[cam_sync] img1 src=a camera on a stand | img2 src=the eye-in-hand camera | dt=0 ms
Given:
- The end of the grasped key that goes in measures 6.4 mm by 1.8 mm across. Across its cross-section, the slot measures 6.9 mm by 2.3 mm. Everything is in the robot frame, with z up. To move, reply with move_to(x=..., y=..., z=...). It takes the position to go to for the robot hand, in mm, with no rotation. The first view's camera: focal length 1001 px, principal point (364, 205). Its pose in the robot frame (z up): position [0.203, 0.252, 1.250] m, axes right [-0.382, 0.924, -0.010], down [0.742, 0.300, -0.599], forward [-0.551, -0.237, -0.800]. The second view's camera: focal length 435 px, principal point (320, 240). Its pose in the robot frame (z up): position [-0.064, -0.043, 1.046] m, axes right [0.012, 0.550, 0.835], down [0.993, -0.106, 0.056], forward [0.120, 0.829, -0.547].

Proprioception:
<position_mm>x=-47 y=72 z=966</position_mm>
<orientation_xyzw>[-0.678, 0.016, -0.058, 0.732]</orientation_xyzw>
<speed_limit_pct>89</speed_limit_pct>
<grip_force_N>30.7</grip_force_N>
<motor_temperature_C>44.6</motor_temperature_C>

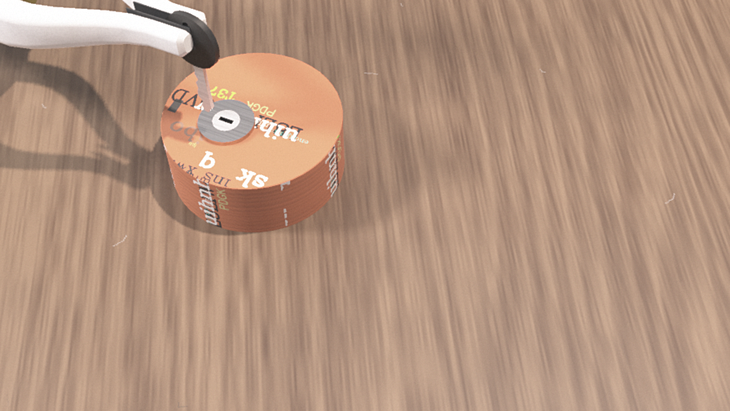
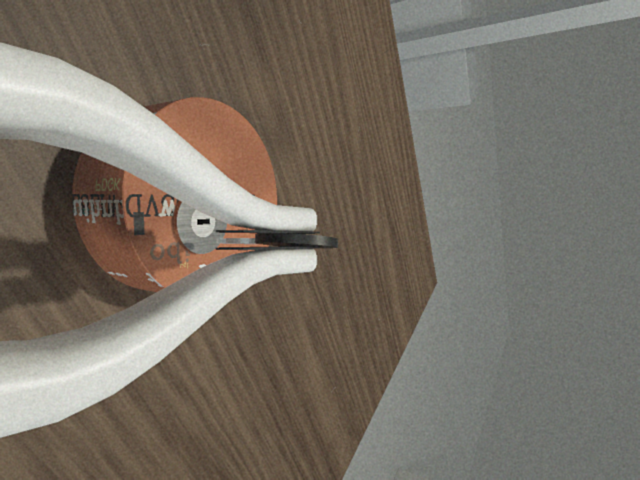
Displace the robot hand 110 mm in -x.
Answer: move_to(x=-157, y=72, z=966)
